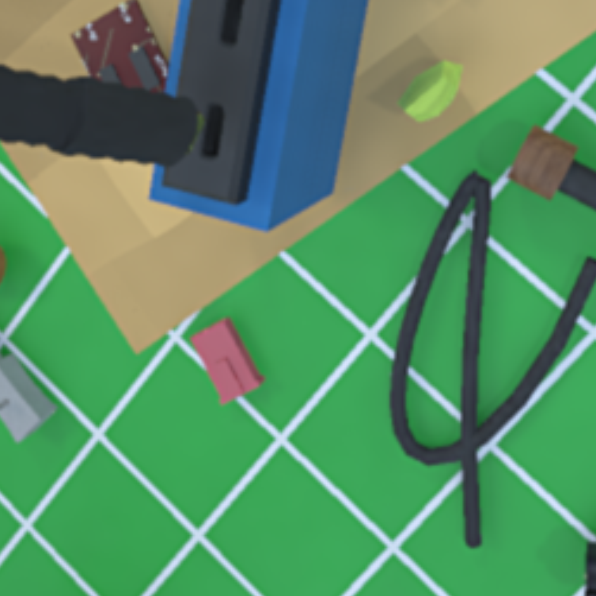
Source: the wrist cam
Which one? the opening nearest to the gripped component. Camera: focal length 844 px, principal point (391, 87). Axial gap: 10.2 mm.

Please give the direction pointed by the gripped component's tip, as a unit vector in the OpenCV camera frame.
[0.49, 0.16, 0.86]
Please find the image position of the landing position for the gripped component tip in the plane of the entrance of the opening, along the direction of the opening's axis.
(212, 130)
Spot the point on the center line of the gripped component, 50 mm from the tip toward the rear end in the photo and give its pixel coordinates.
(24, 107)
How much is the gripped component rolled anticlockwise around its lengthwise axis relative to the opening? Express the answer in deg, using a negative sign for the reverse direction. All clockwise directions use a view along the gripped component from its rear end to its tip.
-14.6
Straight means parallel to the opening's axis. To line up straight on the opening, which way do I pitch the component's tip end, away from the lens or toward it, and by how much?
Away from the lens, 11.5°
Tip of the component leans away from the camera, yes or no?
No
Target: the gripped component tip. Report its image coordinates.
(194, 134)
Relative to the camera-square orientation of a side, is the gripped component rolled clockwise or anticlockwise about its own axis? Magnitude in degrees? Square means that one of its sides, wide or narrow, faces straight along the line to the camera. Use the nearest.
clockwise, 20.8°
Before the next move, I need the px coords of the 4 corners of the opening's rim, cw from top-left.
(208, 103), (224, 107), (215, 160), (199, 156)
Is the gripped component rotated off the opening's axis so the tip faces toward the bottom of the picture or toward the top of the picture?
down
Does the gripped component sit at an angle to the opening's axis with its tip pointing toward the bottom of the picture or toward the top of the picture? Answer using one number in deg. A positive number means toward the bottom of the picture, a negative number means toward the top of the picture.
16.3
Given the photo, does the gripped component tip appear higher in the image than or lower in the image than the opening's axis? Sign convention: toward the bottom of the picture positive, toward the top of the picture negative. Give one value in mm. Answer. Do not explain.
-0.4
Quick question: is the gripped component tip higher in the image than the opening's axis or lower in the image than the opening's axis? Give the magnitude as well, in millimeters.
higher, 0.4 mm
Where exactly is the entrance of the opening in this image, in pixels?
(212, 131)
